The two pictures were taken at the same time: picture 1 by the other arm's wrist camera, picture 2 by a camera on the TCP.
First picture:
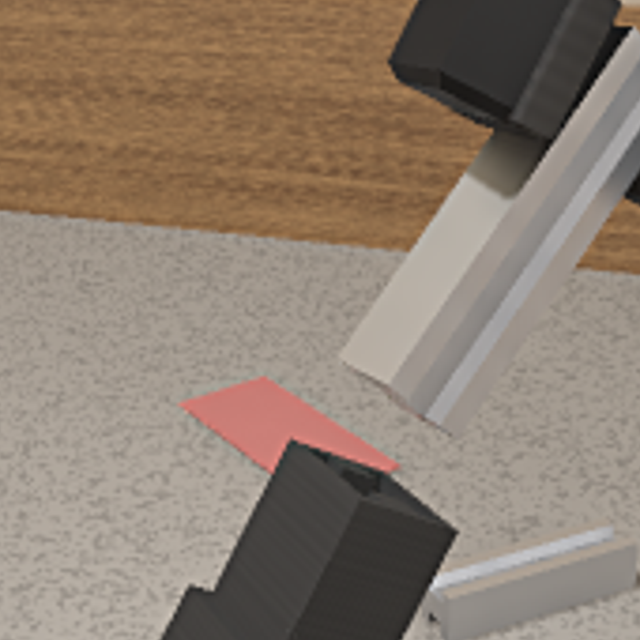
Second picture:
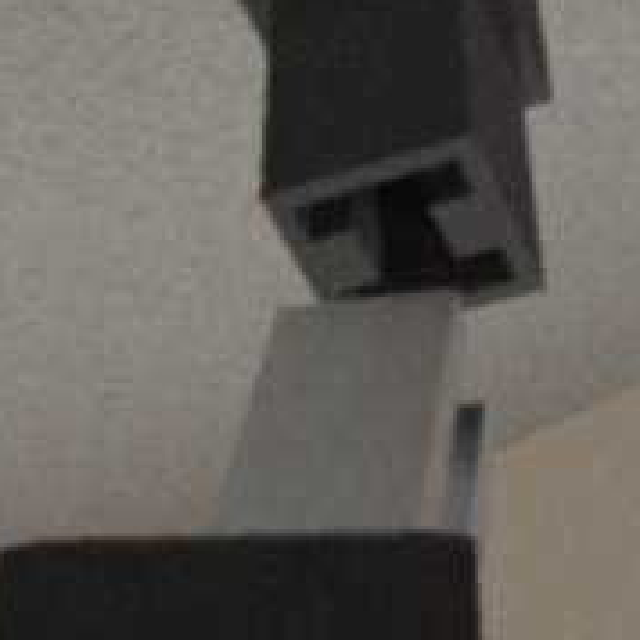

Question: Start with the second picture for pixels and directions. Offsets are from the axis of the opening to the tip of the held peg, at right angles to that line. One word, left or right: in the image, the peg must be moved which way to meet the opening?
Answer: right
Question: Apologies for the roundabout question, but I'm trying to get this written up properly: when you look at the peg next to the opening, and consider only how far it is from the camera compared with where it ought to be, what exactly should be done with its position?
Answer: Move it closer to the camera
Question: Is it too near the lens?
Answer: No
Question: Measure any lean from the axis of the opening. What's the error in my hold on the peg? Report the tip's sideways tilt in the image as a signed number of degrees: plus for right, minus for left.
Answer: 9°
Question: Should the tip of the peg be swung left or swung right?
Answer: It should be swung left.
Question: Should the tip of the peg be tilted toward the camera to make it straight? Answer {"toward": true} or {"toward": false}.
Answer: {"toward": true}
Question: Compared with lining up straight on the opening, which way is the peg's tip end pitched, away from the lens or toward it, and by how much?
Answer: Away from the lens, 11°
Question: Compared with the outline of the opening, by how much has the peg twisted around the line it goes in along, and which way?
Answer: Clockwise, 8°.
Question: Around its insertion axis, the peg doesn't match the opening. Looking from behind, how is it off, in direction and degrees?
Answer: Clockwise by 8°
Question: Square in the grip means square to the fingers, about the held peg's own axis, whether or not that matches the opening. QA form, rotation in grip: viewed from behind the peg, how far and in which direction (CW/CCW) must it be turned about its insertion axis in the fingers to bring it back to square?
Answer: 13° CW
